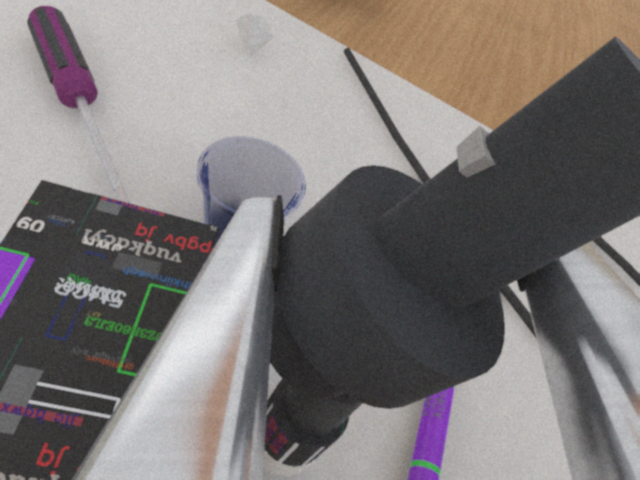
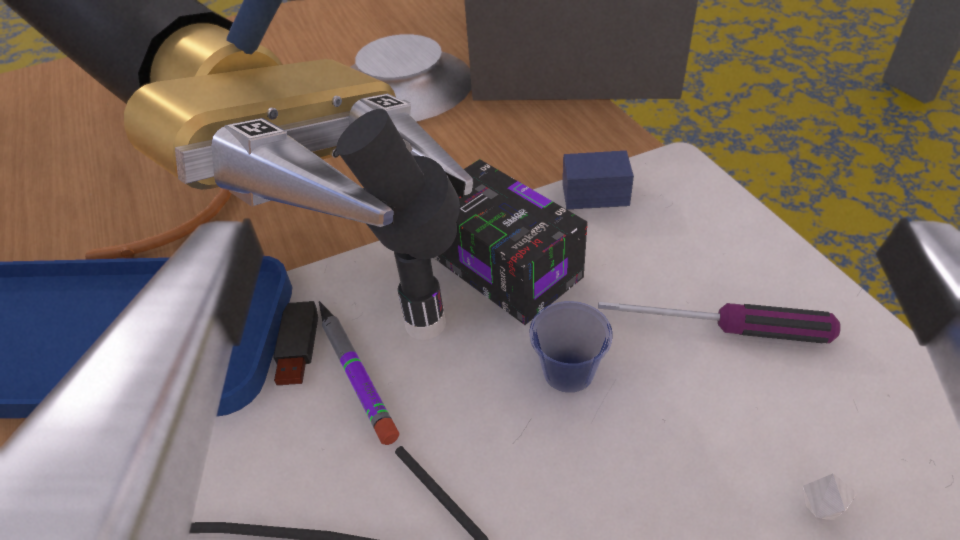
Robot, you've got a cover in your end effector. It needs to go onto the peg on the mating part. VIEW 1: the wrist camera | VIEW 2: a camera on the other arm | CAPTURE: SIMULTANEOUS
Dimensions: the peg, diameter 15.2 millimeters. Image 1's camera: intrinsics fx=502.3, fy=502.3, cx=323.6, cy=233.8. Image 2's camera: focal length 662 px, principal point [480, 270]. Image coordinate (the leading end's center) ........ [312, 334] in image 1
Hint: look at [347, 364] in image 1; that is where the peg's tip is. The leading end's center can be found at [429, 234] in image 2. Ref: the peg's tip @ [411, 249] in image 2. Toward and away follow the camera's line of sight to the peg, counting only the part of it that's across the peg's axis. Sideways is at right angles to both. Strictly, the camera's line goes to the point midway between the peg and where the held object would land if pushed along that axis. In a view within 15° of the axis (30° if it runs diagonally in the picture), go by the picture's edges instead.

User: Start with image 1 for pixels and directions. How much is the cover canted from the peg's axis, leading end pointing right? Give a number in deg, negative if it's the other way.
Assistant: -16

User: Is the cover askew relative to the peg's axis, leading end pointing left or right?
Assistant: Left

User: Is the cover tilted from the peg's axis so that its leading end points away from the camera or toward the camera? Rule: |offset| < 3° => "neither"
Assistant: Toward

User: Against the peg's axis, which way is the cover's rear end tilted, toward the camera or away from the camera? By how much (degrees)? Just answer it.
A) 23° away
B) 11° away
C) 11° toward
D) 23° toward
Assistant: B

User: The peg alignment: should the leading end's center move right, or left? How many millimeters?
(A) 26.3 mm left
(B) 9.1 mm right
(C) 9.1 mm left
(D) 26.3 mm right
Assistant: B

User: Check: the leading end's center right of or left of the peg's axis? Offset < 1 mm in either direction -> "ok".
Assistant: Left
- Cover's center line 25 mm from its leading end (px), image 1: [400, 278]
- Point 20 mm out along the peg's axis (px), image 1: [386, 318]
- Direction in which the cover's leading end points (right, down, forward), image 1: [-0.60, 0.50, 0.62]
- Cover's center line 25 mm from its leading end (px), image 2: [408, 201]
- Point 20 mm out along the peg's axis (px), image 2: [404, 214]
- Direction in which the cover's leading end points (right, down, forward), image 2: [0.28, 0.47, 0.84]
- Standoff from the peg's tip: 4.2 mm
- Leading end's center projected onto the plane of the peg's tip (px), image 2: [430, 241]
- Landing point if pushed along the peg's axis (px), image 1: [306, 343]

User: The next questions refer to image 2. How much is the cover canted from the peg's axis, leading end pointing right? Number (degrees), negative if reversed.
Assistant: +15

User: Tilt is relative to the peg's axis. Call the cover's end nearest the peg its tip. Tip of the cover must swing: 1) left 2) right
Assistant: 1
